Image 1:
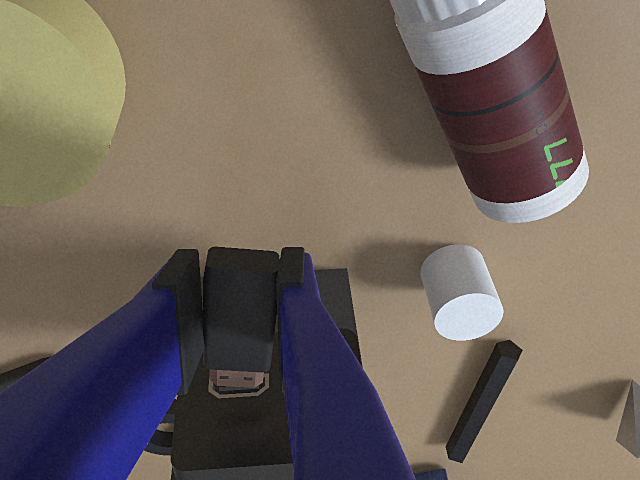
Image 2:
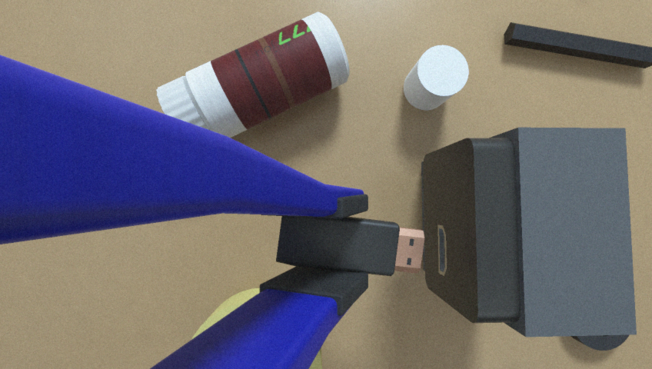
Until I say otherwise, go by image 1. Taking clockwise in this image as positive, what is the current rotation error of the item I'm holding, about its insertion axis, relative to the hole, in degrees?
+3°
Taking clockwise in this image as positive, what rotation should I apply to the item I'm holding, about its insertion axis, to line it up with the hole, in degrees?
-3°
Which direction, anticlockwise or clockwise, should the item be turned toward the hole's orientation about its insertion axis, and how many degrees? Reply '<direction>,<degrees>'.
anticlockwise,3
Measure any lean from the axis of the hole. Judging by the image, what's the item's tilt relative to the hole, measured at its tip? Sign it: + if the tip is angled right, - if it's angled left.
-7°
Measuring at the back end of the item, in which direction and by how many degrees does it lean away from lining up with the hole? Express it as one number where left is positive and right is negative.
-7°
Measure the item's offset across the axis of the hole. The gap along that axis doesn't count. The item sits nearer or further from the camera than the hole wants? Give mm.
Nearer, 4.7 mm.
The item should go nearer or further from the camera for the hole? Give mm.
Further, 4.7 mm.
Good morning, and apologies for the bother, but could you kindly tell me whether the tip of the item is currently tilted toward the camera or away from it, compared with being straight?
Away
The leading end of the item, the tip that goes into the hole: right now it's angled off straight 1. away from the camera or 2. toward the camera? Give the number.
1
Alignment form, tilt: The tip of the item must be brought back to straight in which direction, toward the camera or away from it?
The tip must be brought back 5° toward the camera.
